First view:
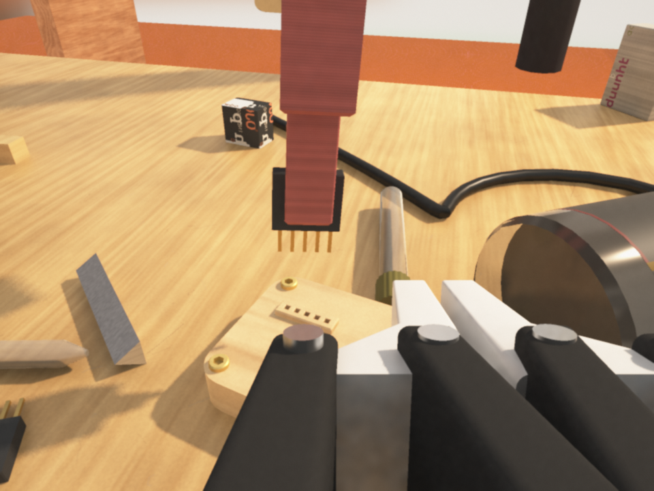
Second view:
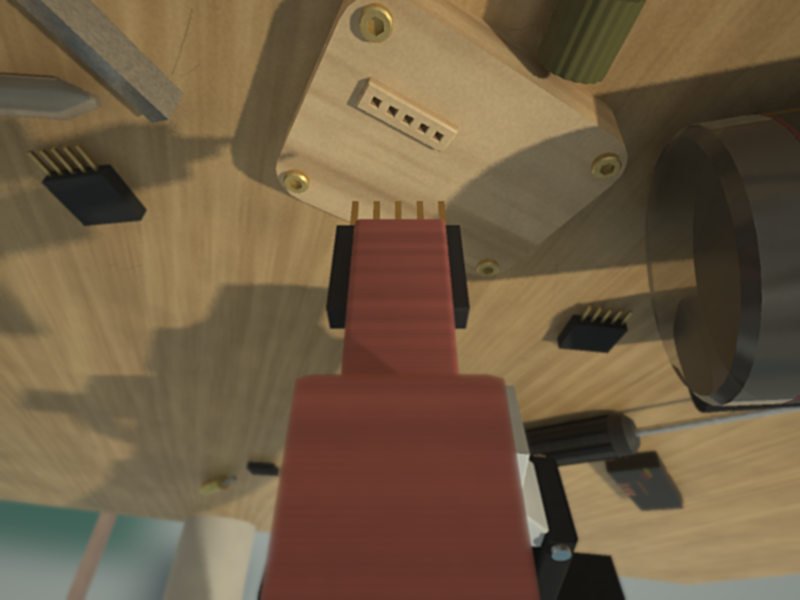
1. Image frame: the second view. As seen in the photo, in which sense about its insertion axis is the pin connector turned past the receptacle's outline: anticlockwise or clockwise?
anticlockwise

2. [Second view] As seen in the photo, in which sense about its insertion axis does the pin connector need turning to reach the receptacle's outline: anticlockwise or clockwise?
clockwise

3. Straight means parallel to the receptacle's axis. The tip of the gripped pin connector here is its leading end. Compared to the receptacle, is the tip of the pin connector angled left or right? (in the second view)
Left.

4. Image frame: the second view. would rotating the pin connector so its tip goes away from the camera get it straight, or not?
no

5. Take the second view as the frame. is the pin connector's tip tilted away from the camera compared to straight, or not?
yes
